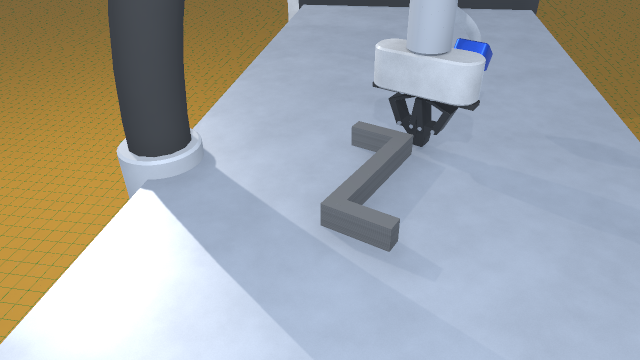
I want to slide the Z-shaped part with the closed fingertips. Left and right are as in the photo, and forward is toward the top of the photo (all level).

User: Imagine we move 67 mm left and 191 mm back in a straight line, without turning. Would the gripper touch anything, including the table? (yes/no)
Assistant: yes
